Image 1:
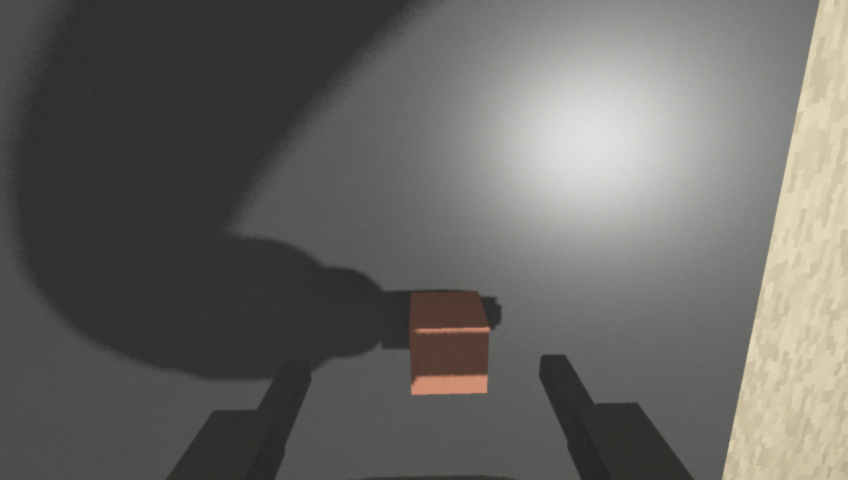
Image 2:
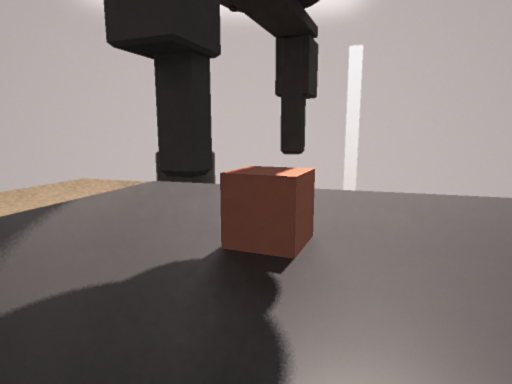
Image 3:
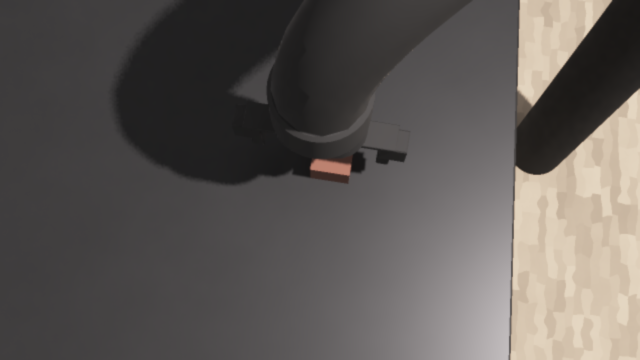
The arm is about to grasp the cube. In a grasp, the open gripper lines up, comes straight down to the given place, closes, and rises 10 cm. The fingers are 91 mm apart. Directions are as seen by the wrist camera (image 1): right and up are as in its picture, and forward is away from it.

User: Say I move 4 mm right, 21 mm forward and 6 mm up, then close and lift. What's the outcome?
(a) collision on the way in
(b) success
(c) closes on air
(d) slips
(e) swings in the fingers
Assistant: b
